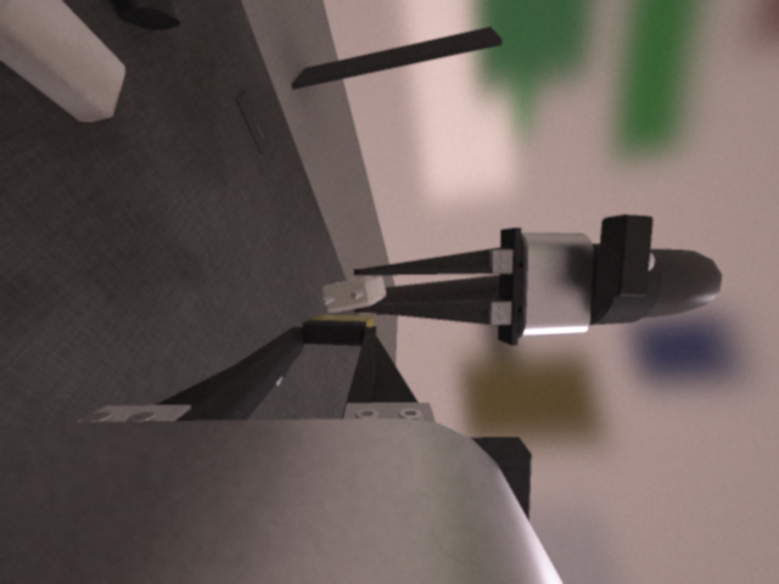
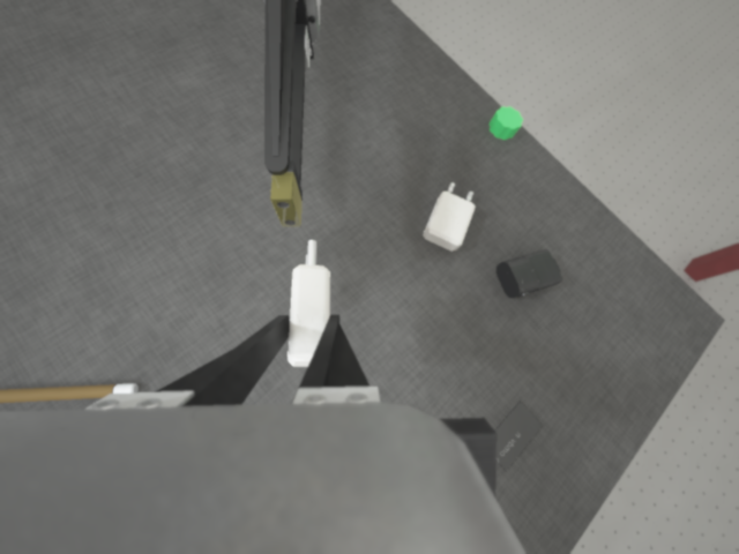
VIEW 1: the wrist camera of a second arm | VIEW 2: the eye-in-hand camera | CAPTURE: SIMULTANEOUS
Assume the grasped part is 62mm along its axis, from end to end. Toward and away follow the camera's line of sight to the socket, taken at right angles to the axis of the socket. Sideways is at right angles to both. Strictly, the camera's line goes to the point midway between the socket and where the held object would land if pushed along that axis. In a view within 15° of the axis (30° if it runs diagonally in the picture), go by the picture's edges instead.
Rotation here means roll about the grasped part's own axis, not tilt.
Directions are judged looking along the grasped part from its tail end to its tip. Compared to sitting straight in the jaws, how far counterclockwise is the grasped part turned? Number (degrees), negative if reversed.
-12
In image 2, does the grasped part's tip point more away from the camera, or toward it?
Away
